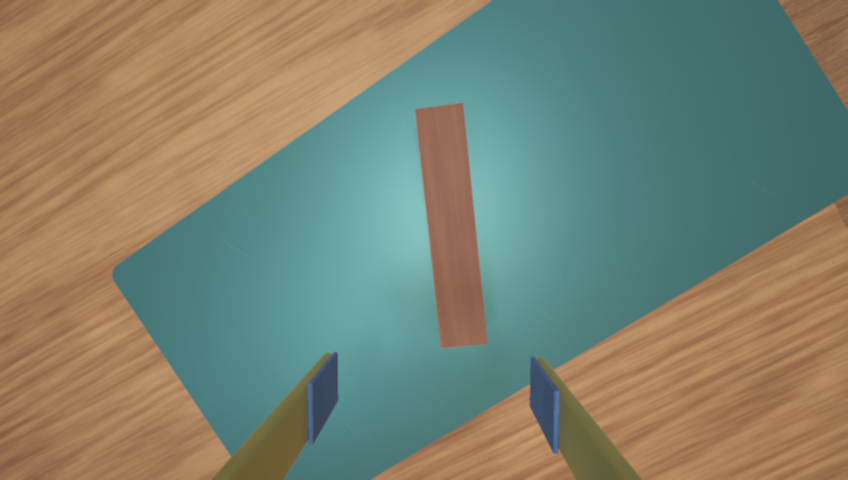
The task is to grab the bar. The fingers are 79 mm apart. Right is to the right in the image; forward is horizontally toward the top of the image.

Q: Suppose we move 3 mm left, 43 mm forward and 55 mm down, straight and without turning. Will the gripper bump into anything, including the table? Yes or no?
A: No

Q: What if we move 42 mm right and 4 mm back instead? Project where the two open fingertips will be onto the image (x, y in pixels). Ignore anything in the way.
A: (438, 388) and (636, 394)

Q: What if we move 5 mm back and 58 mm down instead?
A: (370, 336) and (499, 338)

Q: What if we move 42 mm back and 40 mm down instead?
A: (363, 414) and (505, 418)
